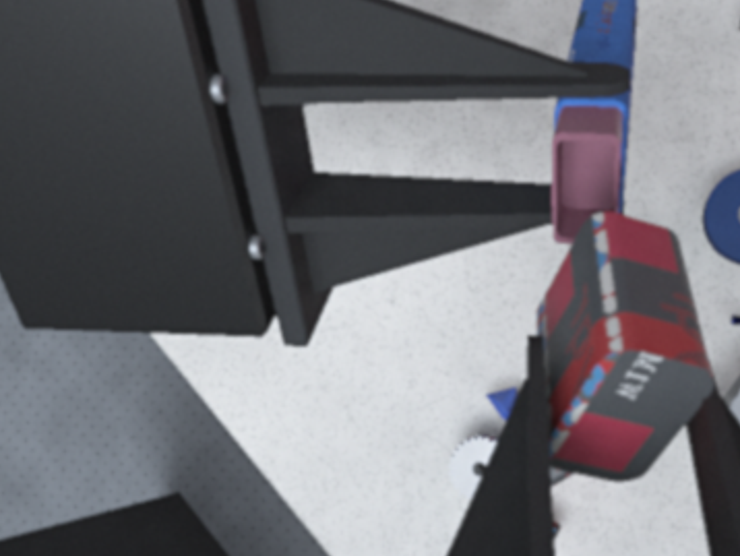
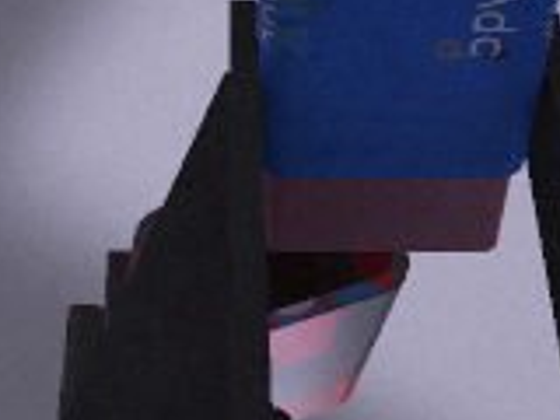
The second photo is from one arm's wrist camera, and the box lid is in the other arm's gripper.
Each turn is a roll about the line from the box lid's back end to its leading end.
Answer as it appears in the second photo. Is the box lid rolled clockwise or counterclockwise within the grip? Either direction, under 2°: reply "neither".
Counterclockwise
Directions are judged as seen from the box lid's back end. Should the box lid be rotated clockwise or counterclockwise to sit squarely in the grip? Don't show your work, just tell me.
Counterclockwise
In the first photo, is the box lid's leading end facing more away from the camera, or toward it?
Away
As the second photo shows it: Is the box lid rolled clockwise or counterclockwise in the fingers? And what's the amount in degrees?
Counterclockwise, 20°
